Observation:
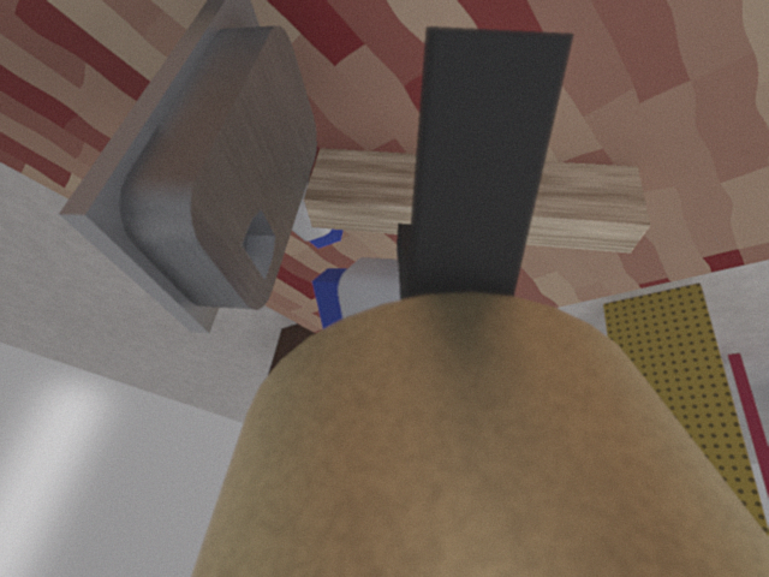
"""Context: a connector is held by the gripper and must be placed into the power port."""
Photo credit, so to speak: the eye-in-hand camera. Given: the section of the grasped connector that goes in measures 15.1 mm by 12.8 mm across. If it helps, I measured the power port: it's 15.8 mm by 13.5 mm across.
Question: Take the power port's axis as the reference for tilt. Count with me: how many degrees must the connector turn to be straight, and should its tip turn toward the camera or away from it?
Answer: 14 degrees, toward the camera.
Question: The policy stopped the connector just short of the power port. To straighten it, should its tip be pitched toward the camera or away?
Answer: Its tip should be pitched toward the camera.
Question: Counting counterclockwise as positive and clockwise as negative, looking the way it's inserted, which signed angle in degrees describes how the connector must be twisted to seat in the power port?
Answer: 30°
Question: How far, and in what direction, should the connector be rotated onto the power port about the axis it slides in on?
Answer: 30 degrees counterclockwise
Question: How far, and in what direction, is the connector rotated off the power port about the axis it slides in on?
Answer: 30 degrees clockwise
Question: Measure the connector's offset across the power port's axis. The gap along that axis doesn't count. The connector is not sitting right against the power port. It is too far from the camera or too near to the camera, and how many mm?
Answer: Too far from the camera, by 5.9 mm.
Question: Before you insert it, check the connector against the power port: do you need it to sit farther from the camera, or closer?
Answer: Closer
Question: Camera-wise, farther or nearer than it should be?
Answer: Farther
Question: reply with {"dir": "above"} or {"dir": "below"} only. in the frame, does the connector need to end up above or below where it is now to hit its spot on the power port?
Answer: {"dir": "above"}
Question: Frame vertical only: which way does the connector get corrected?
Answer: Toward the top
